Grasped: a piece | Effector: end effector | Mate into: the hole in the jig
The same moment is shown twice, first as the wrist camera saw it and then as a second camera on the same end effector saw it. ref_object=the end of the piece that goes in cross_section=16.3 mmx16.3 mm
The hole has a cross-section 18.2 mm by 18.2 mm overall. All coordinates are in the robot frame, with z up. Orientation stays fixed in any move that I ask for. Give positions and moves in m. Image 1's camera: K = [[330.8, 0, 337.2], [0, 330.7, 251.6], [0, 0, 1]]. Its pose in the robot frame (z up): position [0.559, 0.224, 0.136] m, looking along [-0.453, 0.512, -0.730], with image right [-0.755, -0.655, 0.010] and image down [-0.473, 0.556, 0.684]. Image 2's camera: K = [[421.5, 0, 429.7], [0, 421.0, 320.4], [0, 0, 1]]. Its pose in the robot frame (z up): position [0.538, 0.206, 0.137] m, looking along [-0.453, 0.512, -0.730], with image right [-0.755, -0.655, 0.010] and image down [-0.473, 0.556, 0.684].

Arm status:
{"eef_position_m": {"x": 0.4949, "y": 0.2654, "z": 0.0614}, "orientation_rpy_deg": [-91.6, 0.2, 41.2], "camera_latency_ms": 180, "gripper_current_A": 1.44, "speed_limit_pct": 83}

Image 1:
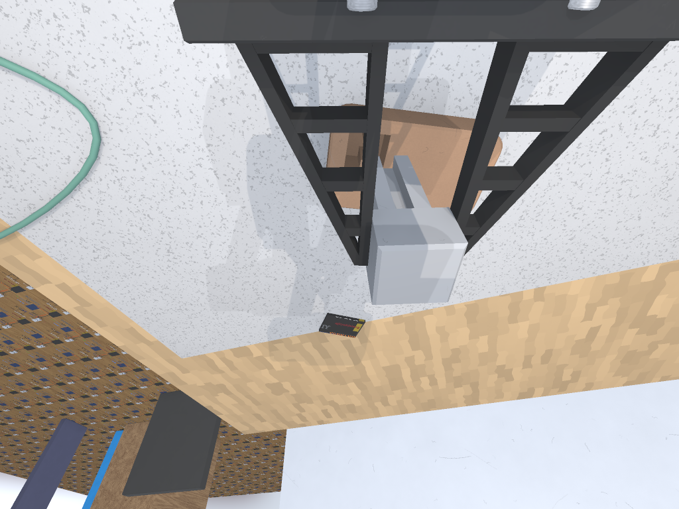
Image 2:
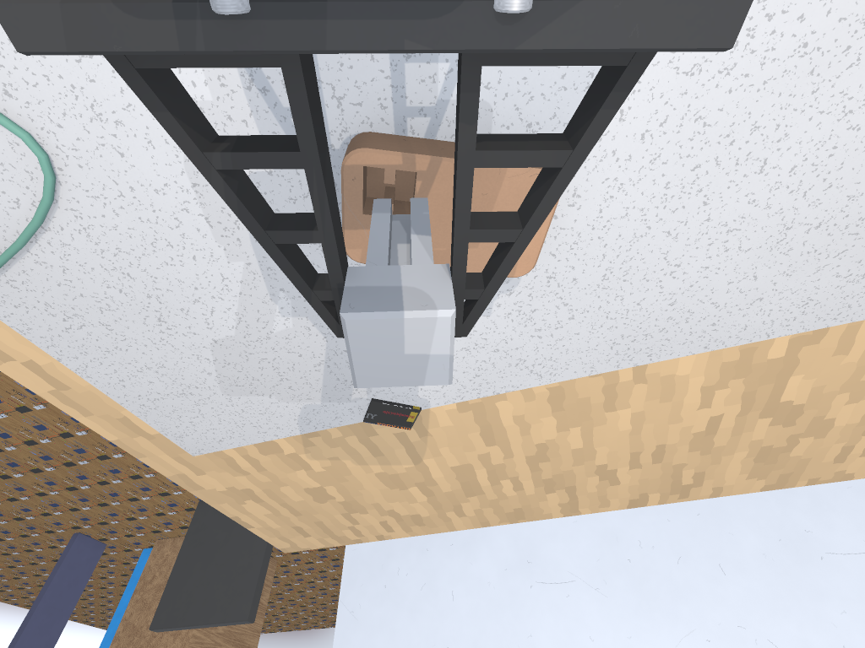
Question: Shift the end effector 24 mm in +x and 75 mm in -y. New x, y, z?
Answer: {"x": 0.5189, "y": 0.1904, "z": 0.0614}
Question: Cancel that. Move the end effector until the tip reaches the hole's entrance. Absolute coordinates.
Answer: {"x": 0.4984, "y": 0.2700, "z": 0.0394}
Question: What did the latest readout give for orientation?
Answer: [-91.6, 0.2, 41.2]
